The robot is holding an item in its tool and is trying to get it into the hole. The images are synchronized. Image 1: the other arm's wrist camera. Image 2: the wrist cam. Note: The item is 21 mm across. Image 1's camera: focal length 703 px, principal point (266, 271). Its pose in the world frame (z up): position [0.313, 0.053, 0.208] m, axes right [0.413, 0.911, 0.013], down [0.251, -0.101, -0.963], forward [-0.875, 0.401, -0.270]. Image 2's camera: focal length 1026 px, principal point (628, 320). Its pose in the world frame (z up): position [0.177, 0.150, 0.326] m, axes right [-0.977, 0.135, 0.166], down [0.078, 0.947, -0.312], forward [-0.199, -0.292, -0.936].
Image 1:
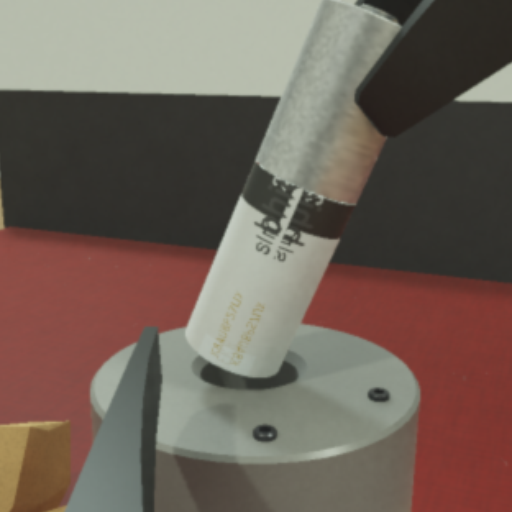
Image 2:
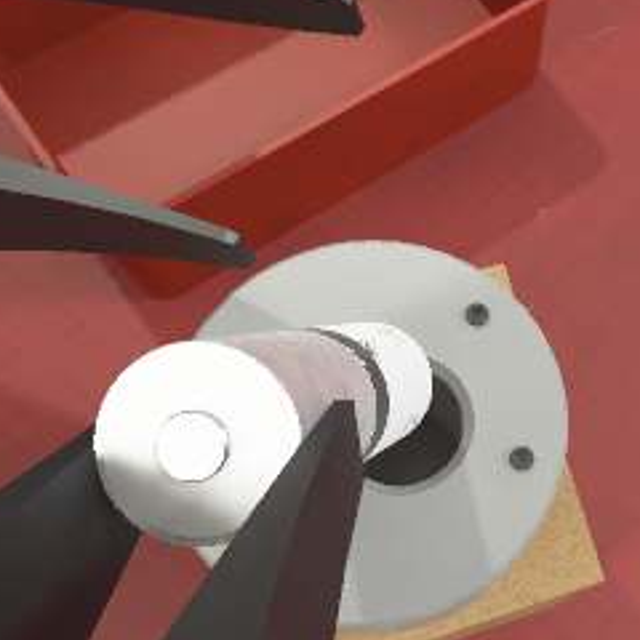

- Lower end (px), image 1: (232, 349)
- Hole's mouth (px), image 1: (249, 365)
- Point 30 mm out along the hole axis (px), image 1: (250, 230)
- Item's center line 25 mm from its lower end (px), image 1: (279, 243)
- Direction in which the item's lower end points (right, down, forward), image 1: [-0.38, 0.87, 0.30]
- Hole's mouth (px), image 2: (400, 422)
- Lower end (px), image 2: (370, 384)
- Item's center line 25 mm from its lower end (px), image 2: (327, 399)
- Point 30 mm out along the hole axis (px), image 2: (392, 377)
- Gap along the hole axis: 6 mm
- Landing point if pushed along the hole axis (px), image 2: (373, 392)
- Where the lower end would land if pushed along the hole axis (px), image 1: (232, 376)

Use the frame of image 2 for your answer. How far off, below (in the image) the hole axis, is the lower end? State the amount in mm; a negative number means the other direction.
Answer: -5

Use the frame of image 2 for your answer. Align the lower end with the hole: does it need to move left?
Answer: No

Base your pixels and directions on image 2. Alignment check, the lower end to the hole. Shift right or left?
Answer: Right

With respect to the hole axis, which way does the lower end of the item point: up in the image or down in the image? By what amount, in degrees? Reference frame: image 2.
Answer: 19.9° up

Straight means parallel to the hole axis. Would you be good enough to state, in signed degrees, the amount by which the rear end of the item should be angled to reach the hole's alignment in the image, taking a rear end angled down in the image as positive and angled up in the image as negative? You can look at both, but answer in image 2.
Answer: -19.9°

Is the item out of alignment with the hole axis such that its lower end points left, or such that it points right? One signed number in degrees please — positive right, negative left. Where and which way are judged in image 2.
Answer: 9.0

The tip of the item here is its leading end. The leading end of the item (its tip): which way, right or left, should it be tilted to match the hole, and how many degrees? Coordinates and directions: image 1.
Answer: Right, 21.6°

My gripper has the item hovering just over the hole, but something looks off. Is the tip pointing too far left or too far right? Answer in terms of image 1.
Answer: Too far left.
